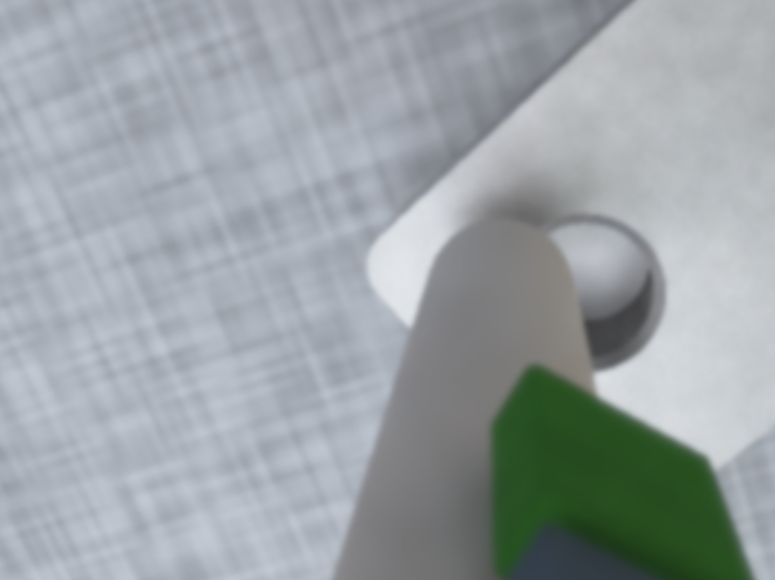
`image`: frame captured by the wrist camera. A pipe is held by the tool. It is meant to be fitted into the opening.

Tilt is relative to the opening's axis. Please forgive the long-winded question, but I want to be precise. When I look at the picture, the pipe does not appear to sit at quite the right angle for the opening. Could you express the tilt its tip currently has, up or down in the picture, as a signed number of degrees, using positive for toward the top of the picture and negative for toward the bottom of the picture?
-3°
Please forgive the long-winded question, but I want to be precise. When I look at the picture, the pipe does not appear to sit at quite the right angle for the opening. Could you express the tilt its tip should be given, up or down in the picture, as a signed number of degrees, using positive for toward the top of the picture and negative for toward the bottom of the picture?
+3°
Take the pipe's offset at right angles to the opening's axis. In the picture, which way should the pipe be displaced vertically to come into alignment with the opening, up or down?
Down
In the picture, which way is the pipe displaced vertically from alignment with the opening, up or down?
Up
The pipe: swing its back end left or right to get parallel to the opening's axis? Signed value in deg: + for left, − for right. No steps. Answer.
4
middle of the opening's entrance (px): [584, 295]
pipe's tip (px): [500, 293]
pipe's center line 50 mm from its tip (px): [496, 379]
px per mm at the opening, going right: 6.1
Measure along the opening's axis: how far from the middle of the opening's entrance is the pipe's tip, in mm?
Unclear when looking along the axis: roughly 11 to 34 mm. A look from the side would settle it.
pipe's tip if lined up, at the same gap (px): [582, 321]
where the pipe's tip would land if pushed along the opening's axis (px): [507, 268]
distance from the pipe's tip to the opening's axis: 13.3 mm
